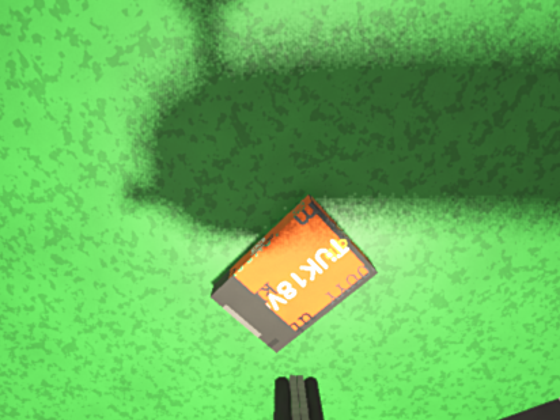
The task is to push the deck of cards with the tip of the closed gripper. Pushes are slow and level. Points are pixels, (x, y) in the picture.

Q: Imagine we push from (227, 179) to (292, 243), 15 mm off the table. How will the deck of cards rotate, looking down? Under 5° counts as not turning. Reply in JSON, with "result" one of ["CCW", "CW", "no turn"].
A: {"result": "CW"}
